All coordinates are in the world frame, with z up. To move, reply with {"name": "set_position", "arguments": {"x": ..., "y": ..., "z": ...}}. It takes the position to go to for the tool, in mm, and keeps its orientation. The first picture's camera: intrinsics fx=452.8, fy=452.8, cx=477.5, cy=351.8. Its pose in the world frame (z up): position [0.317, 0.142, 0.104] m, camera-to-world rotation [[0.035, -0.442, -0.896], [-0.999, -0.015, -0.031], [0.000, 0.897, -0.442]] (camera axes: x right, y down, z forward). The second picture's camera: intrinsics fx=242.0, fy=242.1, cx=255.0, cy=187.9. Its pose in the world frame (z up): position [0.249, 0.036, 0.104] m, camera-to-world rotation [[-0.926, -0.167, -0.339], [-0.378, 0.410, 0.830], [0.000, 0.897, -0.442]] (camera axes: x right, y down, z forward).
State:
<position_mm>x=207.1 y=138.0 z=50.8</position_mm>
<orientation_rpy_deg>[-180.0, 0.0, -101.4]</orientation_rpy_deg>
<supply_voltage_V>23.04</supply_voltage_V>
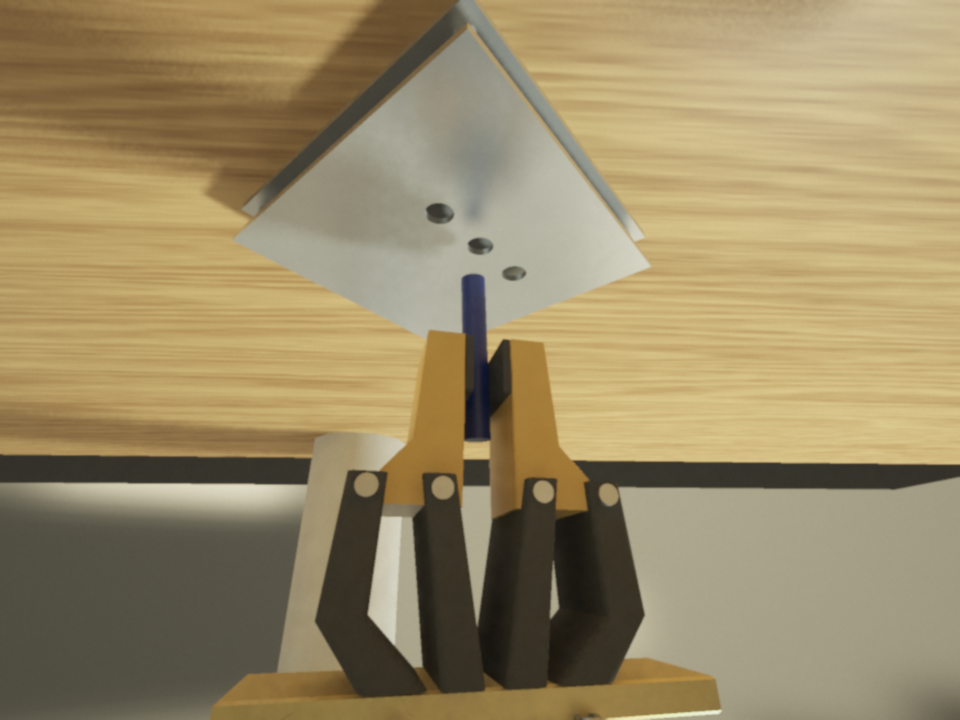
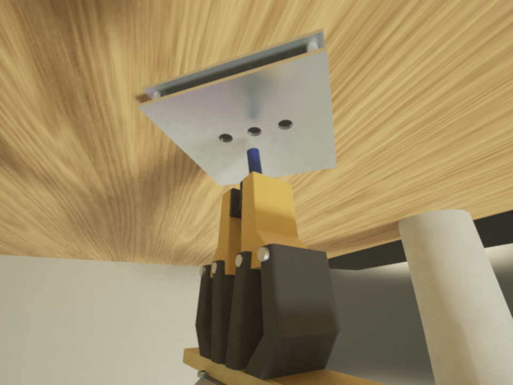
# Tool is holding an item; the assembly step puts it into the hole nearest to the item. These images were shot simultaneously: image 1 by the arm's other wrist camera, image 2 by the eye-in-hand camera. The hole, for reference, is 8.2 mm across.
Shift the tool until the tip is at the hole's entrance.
{"name": "set_position", "arguments": {"x": 207.1, "y": 136.0, "z": 38.5}}
